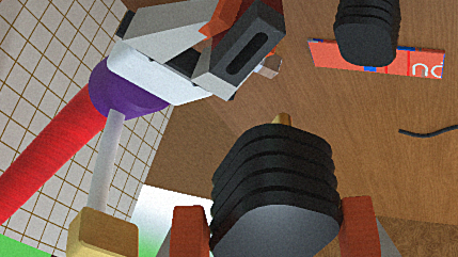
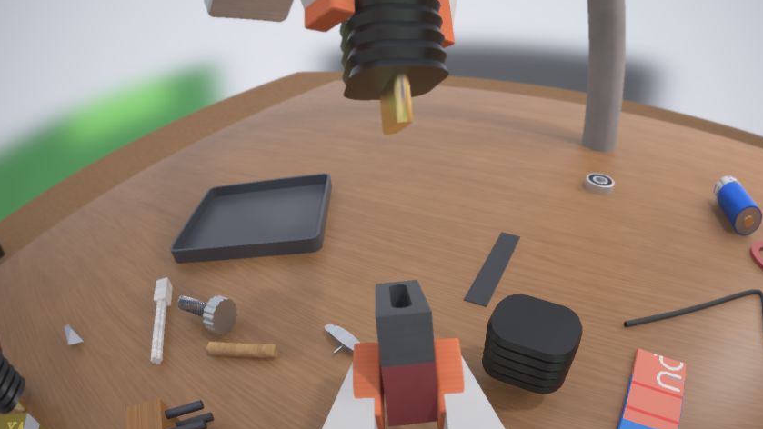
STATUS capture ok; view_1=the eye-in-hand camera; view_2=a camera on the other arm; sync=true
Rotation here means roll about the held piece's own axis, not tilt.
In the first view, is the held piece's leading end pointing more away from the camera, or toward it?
away

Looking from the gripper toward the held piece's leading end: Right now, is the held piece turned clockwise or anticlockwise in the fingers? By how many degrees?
clockwise, 30°

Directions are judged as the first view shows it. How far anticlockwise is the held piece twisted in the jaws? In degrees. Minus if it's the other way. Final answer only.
-30
